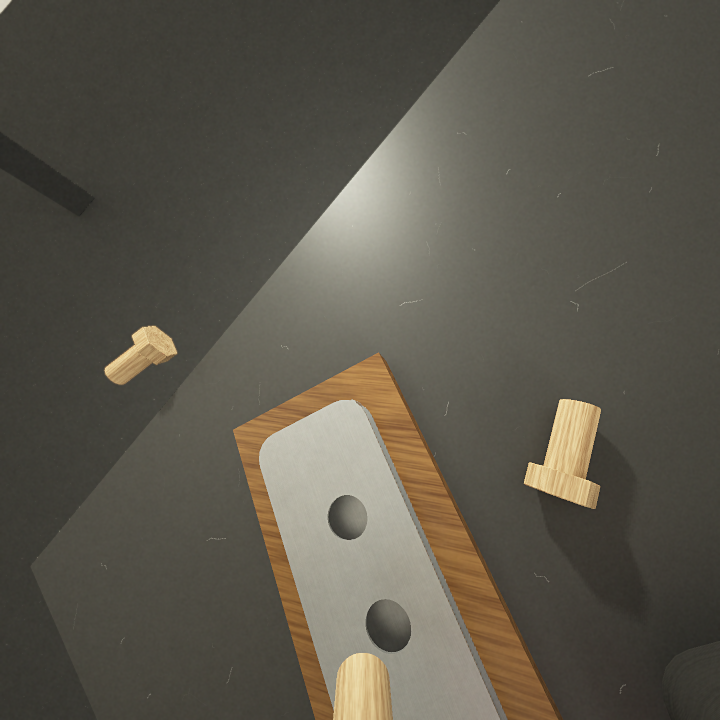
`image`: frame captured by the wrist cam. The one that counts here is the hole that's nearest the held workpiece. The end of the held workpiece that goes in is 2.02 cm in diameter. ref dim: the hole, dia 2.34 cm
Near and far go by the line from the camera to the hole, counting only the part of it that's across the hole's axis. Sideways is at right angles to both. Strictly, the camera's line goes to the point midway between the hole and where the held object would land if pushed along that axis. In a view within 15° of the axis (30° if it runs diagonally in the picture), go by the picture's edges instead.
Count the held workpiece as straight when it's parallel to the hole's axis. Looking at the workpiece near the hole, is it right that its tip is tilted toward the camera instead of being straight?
Yes
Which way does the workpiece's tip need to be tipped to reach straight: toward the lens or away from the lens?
Away from the lens, by 5°.
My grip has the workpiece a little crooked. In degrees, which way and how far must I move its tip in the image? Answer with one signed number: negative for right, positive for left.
-21°
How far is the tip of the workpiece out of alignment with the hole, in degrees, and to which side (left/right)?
21 degrees, left
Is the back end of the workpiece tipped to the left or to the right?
right
